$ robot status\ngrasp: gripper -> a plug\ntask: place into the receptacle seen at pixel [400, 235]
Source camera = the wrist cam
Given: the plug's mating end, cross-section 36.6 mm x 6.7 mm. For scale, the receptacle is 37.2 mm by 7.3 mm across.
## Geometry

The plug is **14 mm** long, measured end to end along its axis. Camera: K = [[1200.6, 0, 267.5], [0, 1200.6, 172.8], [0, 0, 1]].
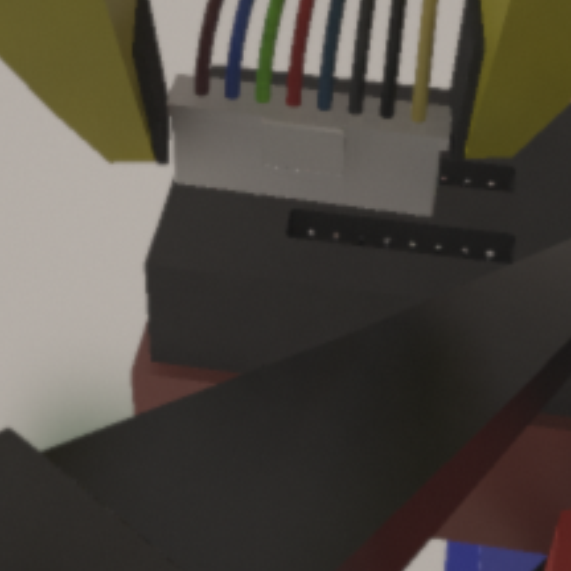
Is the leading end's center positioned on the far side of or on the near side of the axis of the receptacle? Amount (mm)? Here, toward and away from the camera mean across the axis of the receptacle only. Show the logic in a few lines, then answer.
Leading end at (304, 185), receptacle at (400, 235)
Gap along the axis ≈ 22.4 mm
Pushed straight in, it lands at (299, 297)
Its miss has a component of 70.6 px to the near side
Scale that way ≈ 4.38 px/mm
Offset = 70.6 / 4.38 = 16.1 mm
Answer: Near side, 16.1 mm

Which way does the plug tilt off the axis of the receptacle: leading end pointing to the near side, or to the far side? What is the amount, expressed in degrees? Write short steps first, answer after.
If it were straight, the plug would be seen about 50° from end-on
It's seen about 50° from end-on
Its rear end leans 50 - 50 = 0°
Answer: 0 degrees

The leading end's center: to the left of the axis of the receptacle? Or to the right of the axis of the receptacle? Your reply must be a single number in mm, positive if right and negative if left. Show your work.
Leading end at (304, 185), receptacle at (400, 235)
Gap along the axis ≈ 22.4 mm
Pushed straight in, it lands at (299, 297)
Its miss has a component of 95.5 px left
Scale that way ≈ 6.33 px/mm
Offset = 95.5 / 6.33 = 15.1 mm
Answer: -15.1

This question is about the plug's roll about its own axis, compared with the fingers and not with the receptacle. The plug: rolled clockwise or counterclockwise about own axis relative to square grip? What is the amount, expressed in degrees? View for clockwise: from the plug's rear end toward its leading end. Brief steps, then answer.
Across its leading end, its midline runs from (179, 169) to (434, 202)
Square in the fingers, that would run from (175, 182) to (433, 189)
So it's rolled about 9° clockwise
Answer: Clockwise, 9 degrees
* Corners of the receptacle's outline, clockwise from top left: (290, 208), (515, 234), (515, 264), (284, 237)
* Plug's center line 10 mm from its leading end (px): (307, 129)
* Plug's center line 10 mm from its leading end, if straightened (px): (307, 129)
